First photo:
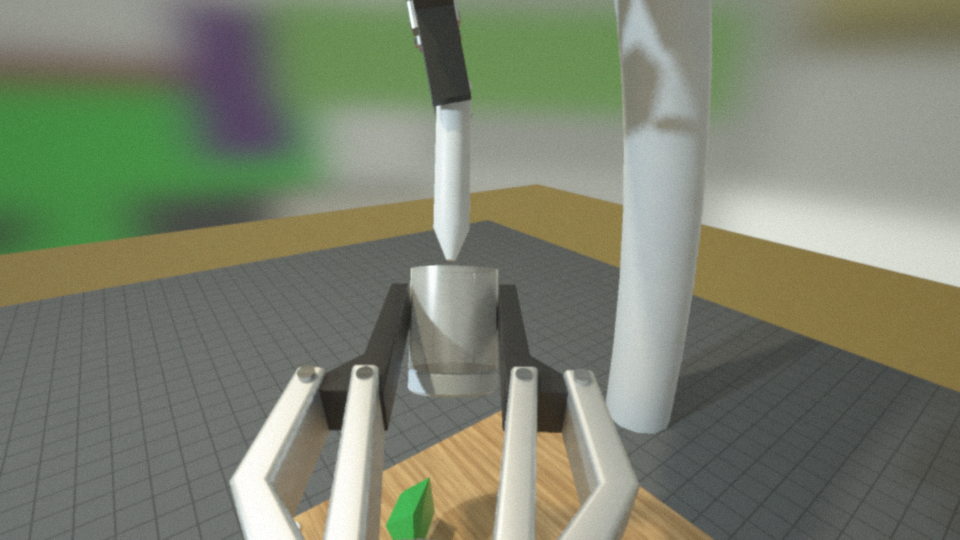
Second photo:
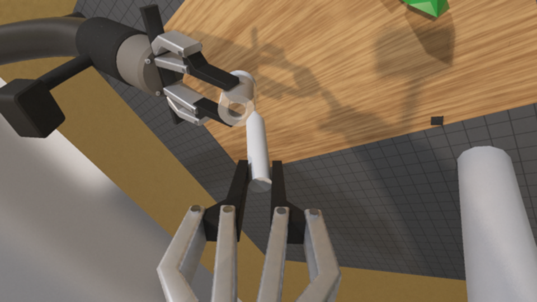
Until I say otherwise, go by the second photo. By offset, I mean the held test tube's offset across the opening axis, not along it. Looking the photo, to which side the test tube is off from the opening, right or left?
Right

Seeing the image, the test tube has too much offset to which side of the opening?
The right

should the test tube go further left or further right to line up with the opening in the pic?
further left

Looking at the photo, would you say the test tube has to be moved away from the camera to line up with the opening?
Yes

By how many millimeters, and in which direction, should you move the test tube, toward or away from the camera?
3.9 mm away from the camera

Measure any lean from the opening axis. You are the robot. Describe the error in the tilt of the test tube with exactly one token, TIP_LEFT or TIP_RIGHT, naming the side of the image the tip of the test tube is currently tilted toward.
TIP_LEFT
